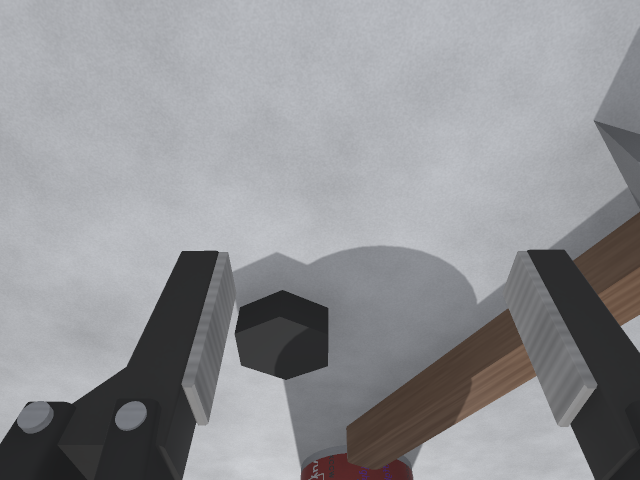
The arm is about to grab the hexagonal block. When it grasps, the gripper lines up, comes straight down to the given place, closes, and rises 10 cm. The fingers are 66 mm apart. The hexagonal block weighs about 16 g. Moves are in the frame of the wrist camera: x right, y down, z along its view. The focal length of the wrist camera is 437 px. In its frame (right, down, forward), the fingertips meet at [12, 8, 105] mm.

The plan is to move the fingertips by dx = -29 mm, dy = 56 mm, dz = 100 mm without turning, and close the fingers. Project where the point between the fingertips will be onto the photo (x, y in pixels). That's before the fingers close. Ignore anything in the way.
[283, 376]

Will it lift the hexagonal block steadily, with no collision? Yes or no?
No

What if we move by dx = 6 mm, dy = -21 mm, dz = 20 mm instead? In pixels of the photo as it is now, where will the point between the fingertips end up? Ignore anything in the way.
[384, 193]

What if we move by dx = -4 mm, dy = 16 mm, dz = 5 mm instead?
[350, 333]

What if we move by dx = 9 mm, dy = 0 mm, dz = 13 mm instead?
[397, 268]

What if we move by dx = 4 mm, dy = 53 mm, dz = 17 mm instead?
[376, 458]
